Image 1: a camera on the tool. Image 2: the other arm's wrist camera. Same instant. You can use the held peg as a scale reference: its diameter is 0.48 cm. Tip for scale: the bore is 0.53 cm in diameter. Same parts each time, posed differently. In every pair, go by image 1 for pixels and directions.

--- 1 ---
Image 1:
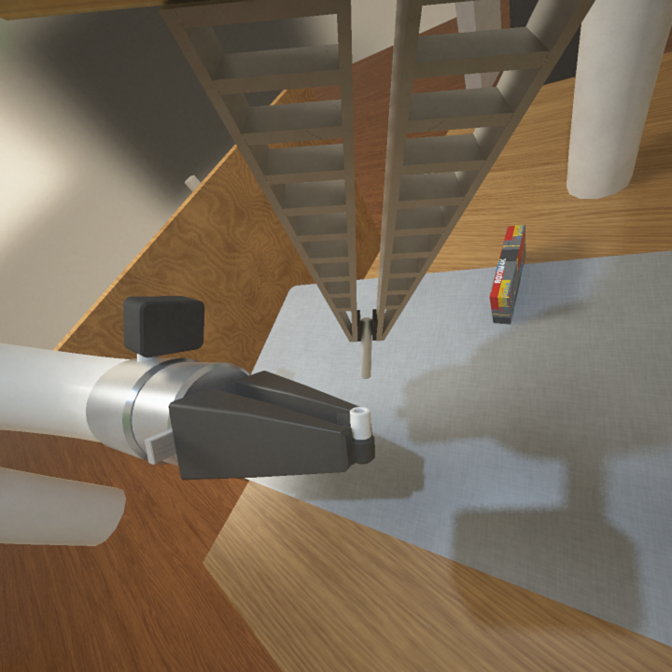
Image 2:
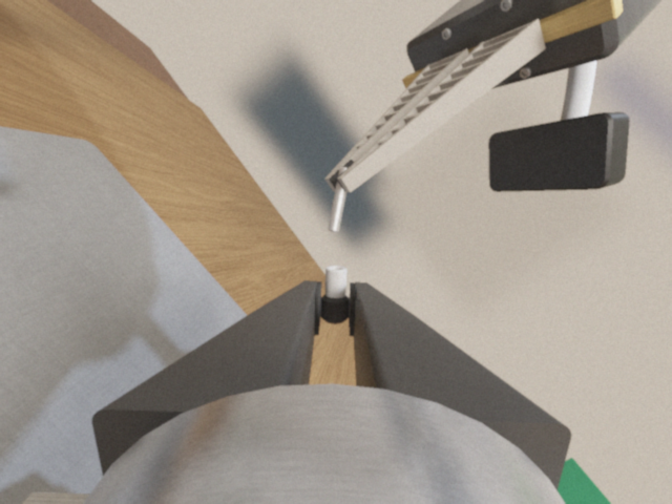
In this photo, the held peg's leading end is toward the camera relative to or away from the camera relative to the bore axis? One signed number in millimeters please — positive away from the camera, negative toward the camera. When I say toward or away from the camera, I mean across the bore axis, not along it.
0.4

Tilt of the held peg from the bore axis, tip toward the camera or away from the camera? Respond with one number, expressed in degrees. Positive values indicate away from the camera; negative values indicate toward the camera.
12

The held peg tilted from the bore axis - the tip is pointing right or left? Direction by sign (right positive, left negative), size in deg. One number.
-3

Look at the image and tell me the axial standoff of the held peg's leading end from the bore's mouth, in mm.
15.5 mm

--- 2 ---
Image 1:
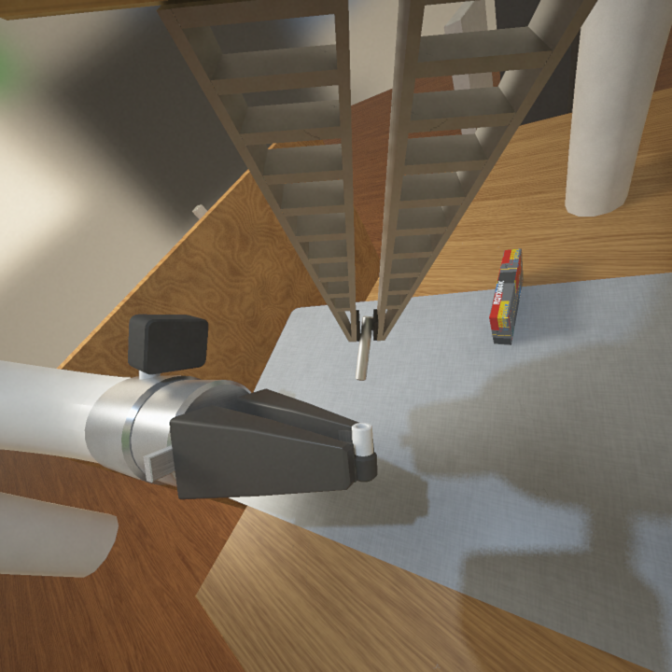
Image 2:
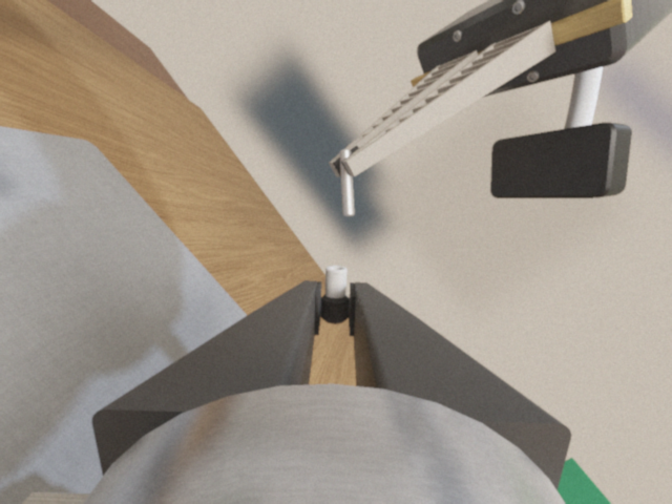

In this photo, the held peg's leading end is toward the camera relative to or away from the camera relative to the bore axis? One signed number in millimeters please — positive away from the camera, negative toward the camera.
-5.5

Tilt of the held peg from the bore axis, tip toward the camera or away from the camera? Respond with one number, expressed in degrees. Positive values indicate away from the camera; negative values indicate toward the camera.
-1

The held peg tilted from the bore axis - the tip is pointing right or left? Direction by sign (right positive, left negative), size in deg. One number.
-9

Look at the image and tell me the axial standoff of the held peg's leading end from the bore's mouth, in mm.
22.5 mm

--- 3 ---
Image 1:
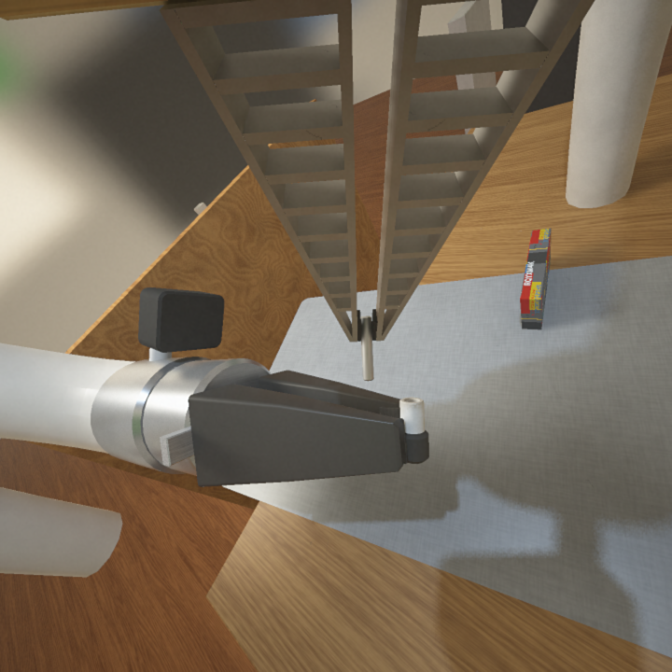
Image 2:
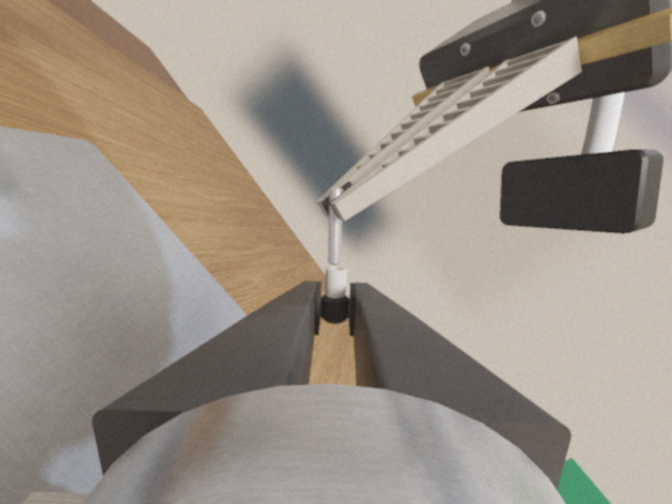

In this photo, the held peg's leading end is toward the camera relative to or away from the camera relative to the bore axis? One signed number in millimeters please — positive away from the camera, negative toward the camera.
8.2

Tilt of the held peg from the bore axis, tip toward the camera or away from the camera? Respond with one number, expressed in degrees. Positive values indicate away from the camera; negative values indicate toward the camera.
0

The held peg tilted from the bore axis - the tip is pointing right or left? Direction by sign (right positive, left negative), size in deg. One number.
0

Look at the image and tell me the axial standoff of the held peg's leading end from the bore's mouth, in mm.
6.6 mm
